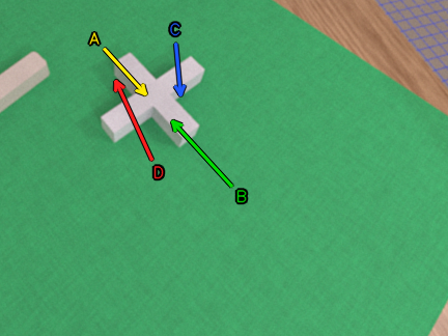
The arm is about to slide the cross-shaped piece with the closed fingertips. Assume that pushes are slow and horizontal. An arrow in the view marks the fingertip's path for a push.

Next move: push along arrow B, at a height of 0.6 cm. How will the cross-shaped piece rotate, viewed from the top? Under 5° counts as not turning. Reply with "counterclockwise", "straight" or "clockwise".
straight
